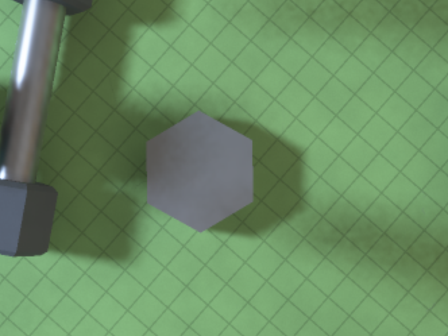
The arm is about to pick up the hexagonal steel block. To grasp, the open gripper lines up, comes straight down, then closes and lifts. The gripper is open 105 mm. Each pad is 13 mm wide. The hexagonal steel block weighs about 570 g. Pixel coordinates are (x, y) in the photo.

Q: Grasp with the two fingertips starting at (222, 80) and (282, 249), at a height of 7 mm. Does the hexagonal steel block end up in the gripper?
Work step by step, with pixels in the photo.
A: Way in: clear.
The fingers overlap it by 17 mm from their tips.
They meet a corner or a slope.
That's too steep for friction to hold.
Answer: No.
